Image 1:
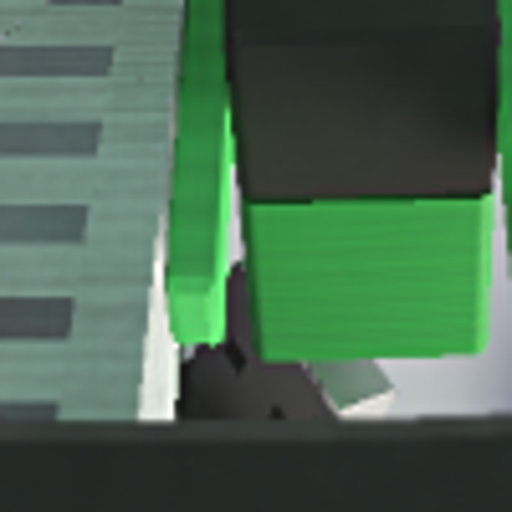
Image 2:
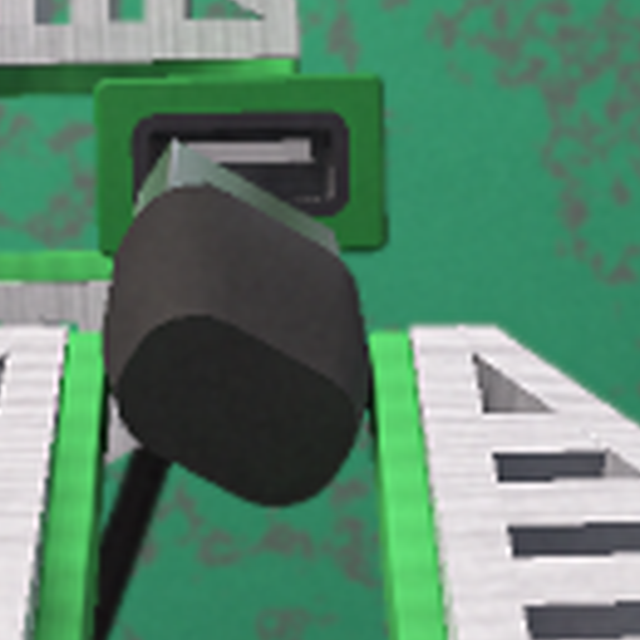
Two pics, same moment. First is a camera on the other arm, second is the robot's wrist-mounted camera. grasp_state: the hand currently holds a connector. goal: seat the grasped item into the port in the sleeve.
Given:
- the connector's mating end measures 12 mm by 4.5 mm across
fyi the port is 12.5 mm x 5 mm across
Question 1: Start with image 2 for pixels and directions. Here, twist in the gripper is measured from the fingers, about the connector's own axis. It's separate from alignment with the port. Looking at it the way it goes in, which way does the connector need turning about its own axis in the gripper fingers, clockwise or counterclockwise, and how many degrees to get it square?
31° counterclockwise

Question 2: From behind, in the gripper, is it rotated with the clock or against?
with

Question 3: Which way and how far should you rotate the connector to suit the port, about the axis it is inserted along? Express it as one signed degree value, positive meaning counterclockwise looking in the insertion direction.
+33°

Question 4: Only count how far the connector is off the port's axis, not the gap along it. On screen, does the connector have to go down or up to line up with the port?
Up

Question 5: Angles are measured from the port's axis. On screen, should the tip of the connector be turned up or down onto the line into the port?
down

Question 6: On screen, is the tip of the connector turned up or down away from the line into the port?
up
